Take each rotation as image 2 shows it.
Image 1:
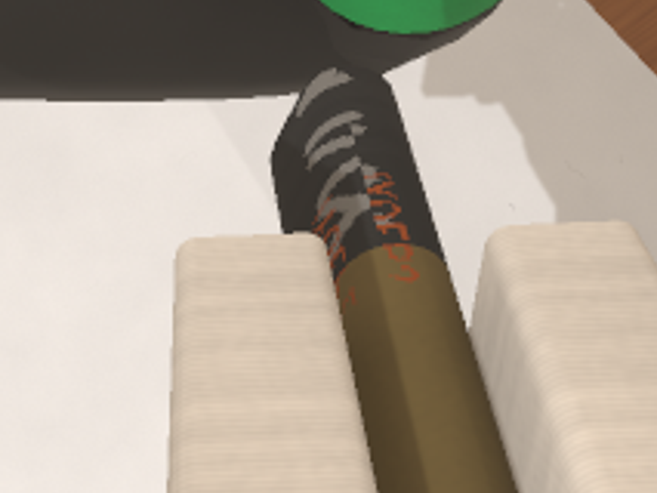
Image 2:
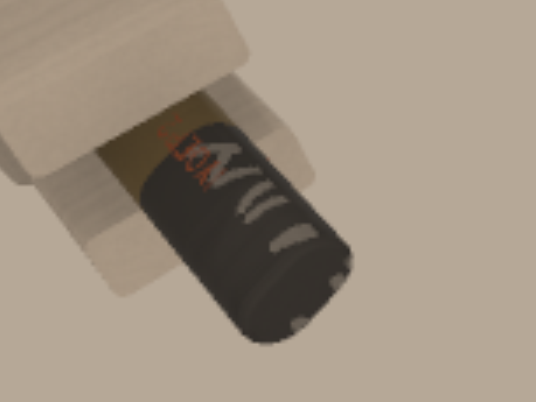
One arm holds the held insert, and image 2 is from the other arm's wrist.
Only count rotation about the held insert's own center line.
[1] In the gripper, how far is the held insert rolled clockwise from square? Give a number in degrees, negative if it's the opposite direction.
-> -22
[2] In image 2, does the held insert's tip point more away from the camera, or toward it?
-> Toward
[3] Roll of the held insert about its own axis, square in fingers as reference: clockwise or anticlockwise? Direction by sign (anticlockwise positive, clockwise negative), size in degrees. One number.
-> 22
